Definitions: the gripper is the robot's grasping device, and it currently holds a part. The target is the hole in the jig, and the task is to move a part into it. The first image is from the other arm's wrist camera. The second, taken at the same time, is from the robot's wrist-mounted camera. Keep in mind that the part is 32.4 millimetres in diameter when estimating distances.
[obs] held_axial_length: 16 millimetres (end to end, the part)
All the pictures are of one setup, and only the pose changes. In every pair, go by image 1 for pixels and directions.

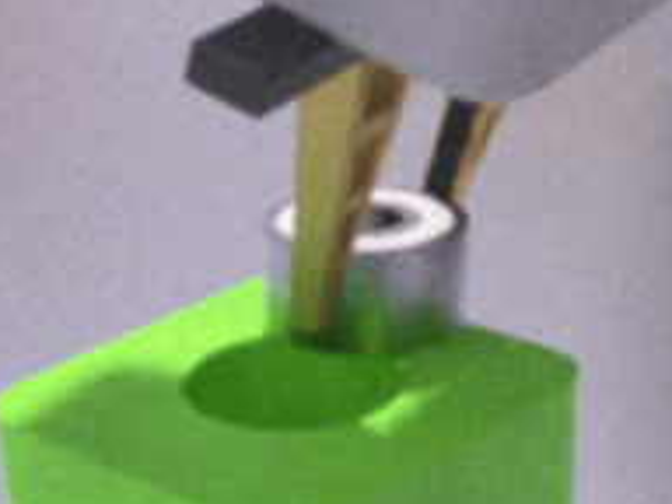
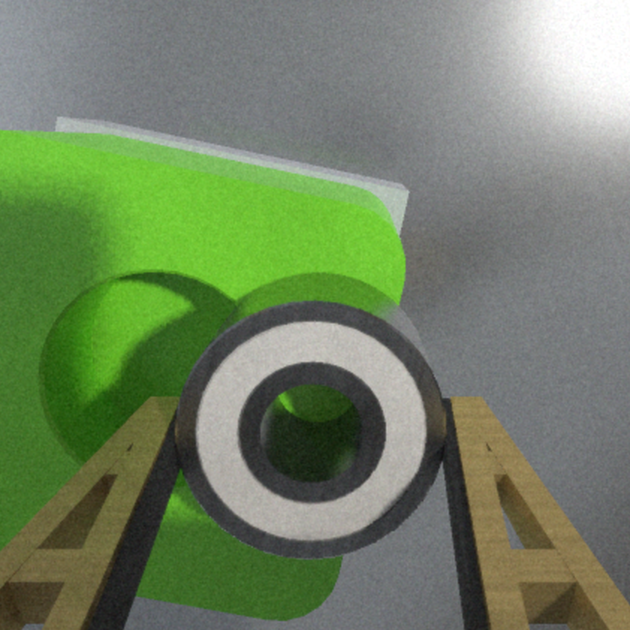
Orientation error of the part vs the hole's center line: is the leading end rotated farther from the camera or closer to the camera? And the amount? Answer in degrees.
closer, 1 degree
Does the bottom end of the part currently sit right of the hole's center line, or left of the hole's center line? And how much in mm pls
right, 11.5 mm
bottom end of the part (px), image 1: (366, 315)

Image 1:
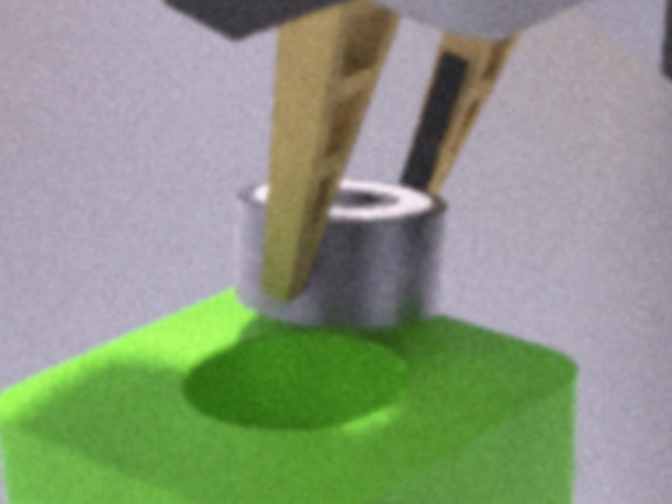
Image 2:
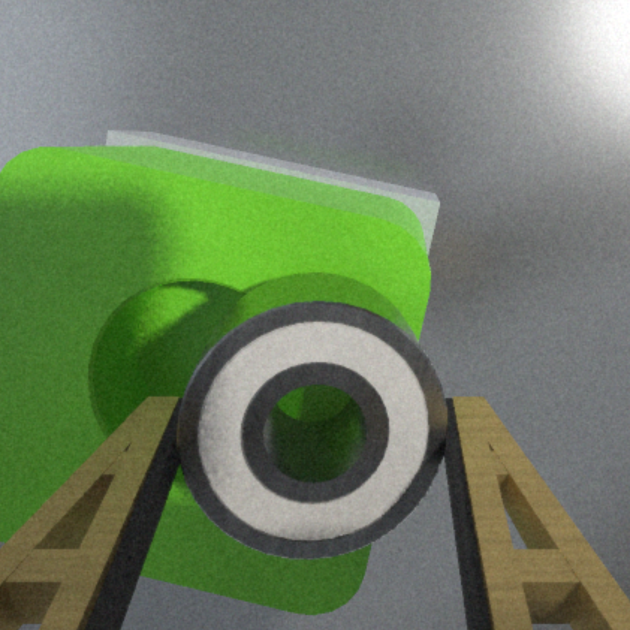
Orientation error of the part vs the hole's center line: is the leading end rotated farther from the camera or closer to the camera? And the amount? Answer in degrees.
closer, 9 degrees
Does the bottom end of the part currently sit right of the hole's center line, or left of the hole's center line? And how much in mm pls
right, 7.3 mm
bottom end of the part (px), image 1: (338, 300)

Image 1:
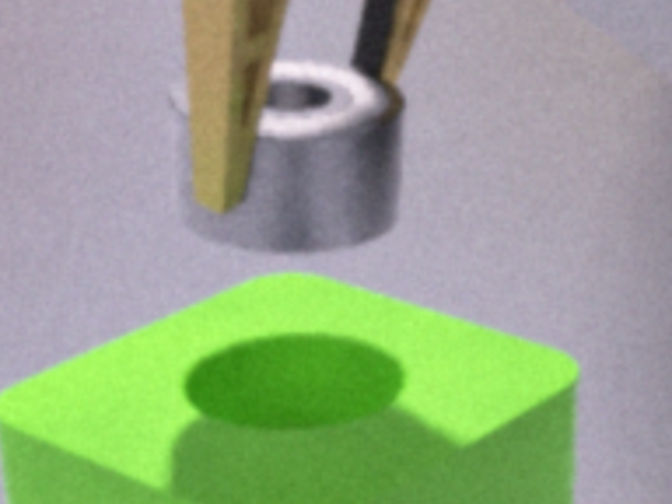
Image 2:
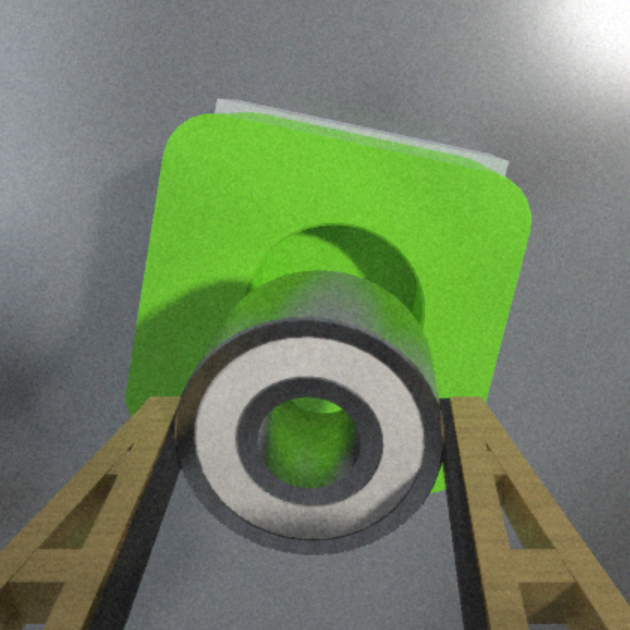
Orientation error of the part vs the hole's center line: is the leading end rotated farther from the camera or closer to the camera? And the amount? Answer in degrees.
farther, 3 degrees
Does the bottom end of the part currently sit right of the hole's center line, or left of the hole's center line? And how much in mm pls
right, 0.3 mm
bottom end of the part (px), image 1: (287, 206)
